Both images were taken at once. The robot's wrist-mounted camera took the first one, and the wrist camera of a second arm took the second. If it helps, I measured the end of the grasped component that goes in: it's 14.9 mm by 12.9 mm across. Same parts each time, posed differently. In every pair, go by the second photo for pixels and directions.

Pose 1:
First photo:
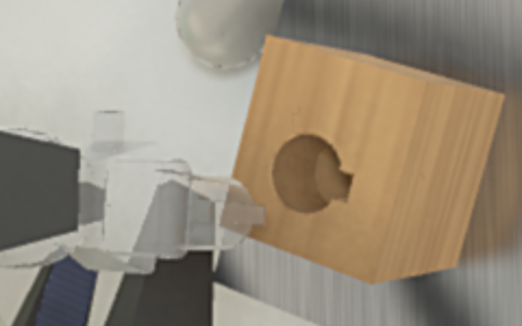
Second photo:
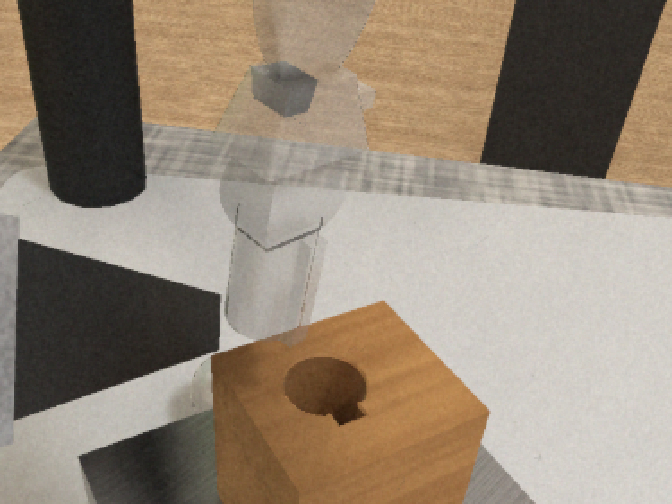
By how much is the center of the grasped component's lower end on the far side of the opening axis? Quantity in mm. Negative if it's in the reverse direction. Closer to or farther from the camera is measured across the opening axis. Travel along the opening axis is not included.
1.0

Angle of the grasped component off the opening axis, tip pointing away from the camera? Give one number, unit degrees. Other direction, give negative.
0

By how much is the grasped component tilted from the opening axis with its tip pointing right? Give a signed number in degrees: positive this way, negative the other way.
-7

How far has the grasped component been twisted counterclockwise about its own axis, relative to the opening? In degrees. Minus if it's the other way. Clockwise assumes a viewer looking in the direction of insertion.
15
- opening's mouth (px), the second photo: [324, 383]

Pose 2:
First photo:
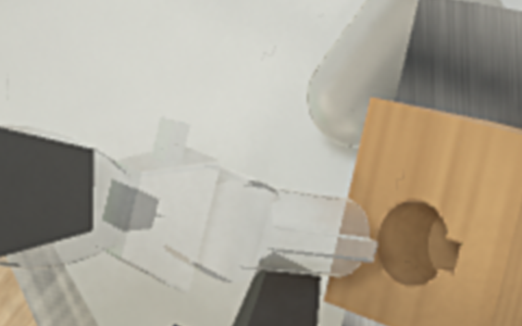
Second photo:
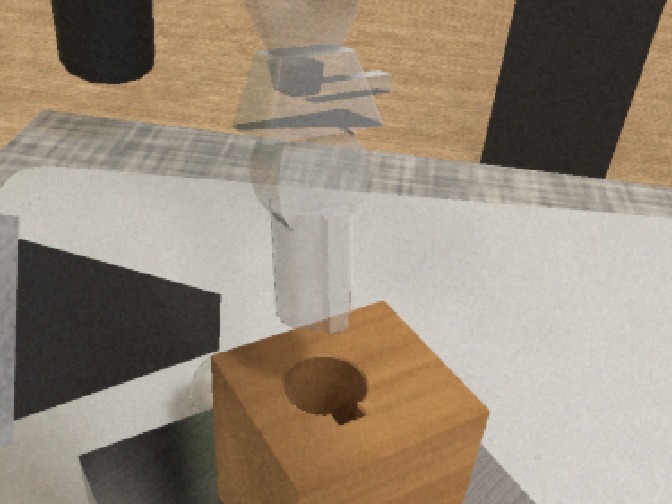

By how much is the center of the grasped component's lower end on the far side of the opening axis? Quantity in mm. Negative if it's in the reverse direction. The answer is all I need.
3.5

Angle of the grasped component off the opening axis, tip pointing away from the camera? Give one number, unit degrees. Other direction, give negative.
-11

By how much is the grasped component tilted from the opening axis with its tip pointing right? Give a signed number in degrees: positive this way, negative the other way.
5

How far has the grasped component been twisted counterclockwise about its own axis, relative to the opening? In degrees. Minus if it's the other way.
-1
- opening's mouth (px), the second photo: [324, 383]

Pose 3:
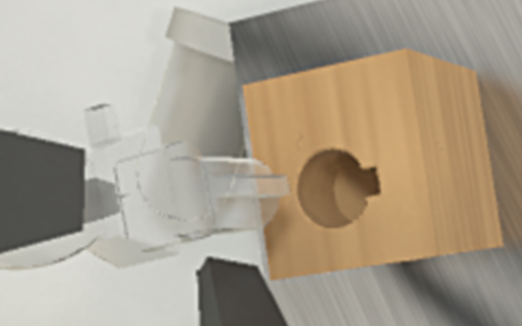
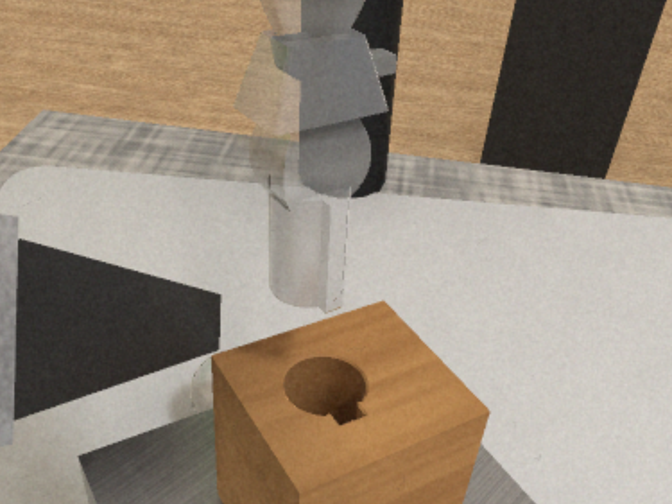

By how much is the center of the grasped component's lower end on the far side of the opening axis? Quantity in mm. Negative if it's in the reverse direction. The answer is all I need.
7.5

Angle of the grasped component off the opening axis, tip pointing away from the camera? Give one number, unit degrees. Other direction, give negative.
-2

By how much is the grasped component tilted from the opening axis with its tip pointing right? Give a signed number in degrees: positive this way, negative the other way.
2

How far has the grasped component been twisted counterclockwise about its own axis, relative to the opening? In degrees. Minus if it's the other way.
4
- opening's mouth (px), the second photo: [324, 383]

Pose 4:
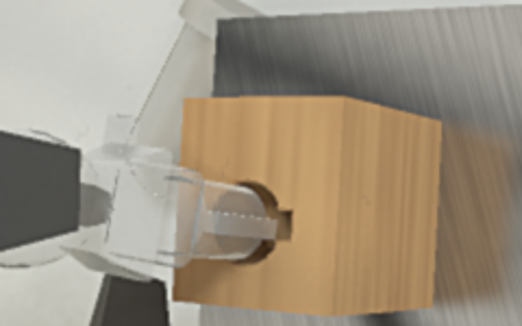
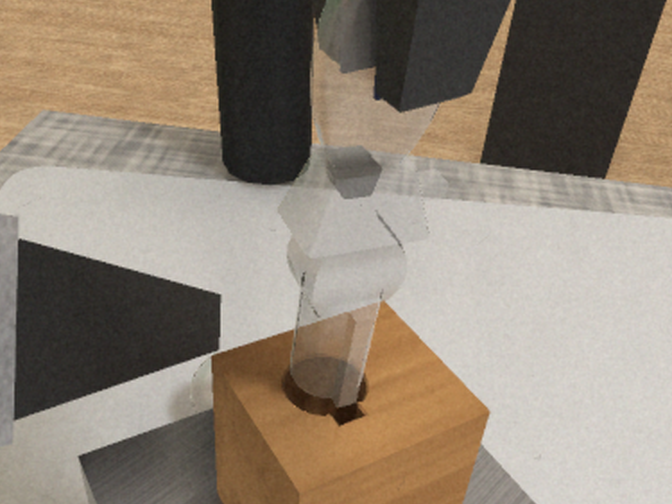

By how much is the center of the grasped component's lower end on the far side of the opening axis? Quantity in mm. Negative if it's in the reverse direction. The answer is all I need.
-0.1

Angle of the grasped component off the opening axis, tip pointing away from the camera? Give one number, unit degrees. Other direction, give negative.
2

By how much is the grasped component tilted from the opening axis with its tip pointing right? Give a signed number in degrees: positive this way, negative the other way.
-4

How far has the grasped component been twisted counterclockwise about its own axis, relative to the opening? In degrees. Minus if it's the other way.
-6
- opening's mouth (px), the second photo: [324, 383]
